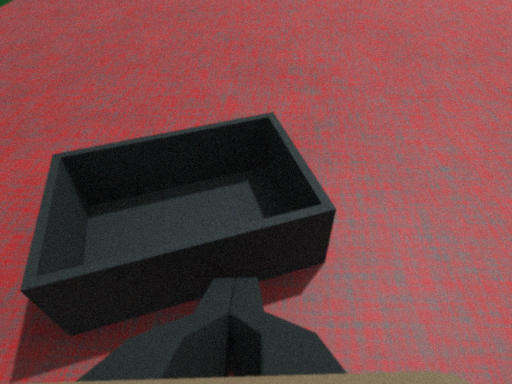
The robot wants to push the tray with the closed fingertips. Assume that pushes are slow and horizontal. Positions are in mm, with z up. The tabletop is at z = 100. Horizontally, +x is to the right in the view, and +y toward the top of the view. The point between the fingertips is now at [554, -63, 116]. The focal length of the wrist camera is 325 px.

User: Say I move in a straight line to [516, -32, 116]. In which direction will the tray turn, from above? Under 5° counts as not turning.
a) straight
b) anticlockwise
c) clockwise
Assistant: c

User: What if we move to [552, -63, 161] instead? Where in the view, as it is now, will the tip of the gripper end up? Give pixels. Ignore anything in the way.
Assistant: [219, 226]
